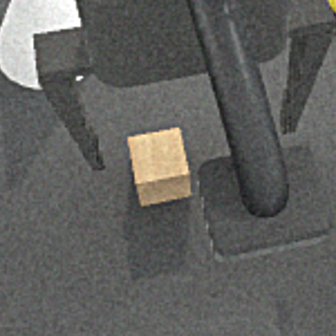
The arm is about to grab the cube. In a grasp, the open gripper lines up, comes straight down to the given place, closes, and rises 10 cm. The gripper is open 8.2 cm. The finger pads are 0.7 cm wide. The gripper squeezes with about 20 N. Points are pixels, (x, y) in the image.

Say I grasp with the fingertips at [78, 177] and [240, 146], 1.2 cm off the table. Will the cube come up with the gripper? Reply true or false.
true
